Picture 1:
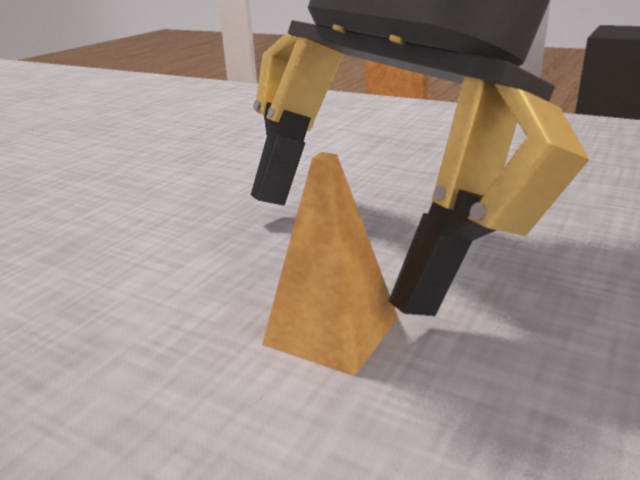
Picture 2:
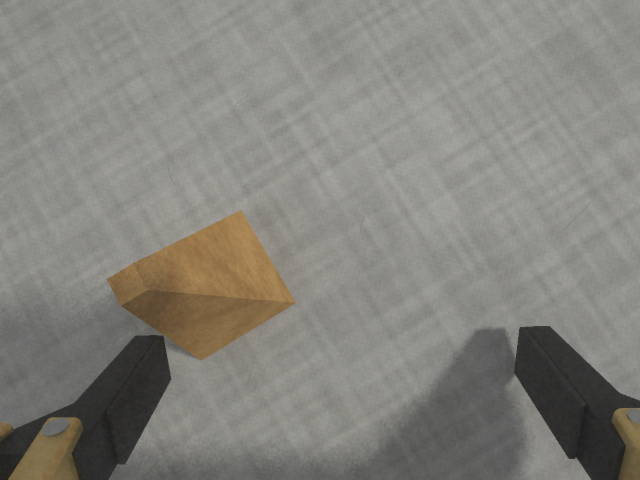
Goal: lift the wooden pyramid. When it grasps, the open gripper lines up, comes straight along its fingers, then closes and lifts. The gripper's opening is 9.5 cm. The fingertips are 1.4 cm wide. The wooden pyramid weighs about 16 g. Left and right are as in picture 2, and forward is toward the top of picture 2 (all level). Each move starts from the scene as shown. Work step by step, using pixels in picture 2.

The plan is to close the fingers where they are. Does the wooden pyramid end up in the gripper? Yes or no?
Open fingertips: (168, 357) and (516, 349)
Their height above the table: 1.0 cm
Way in: clear.
The fingers overlap it by 0.6 cm from their tips.
They only catch its edge, so the first finger pushes it aside.
Answer: No

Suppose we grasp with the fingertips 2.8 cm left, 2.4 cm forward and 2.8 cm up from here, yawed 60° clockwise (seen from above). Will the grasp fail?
Open fingertips: (110, 84) and (327, 455)
Their height above the table: 3.8 cm
Way in: clear.
The fingers overlap it by 2.6 cm from their tips.
Width at the pads: 1.6 cm
Once gripped, the pads press on it about 15° from head-on.
Weight: about 16 g
Center of mass: (203, 284)
The pads can hold that.
Answer: No.
